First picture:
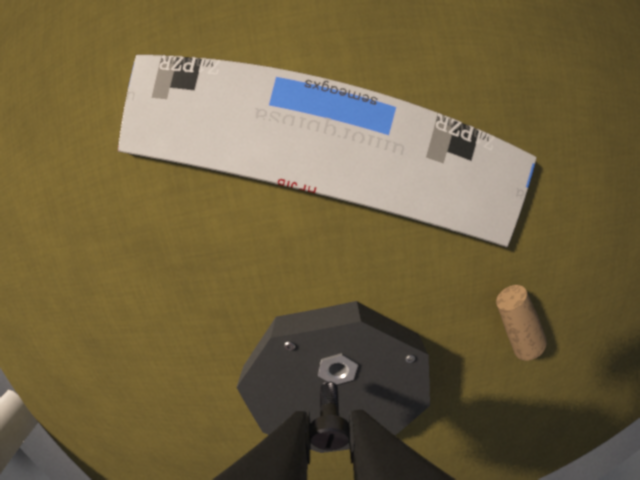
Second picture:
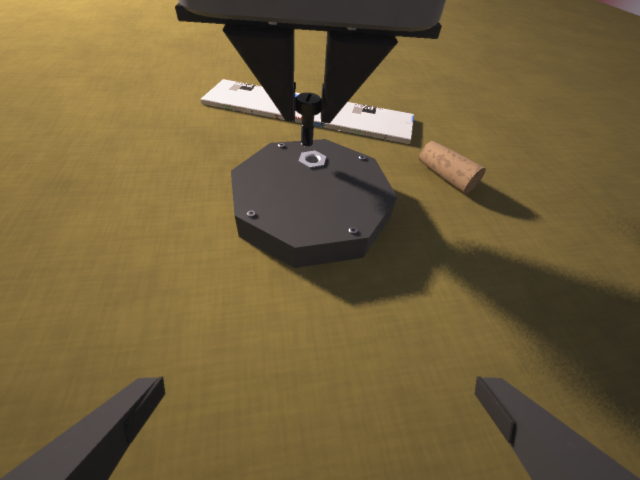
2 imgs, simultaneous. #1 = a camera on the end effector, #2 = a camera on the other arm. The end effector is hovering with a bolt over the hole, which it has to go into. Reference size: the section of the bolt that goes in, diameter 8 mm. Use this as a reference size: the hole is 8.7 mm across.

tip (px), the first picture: (329, 387)
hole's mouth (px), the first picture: (337, 370)
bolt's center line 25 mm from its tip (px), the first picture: (329, 431)
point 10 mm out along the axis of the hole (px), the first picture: (338, 385)
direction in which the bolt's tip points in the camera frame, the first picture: [0.01, -0.31, 0.95]
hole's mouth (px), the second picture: (312, 158)
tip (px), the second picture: (306, 143)
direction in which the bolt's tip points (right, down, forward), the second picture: [-0.07, 0.65, 0.75]
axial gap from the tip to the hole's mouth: 11.0 mm
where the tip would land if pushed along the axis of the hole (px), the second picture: (306, 158)
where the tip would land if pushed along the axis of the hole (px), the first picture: (328, 370)

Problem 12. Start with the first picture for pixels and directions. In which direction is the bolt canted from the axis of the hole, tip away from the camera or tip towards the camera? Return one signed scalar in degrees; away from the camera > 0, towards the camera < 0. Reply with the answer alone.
0

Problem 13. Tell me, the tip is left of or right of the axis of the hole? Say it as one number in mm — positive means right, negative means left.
-4.2

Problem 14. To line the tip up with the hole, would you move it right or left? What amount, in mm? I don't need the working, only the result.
right, 4.2 mm

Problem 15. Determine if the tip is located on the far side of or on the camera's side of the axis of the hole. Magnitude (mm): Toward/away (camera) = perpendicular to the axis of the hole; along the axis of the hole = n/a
camera's side, 0.3 mm
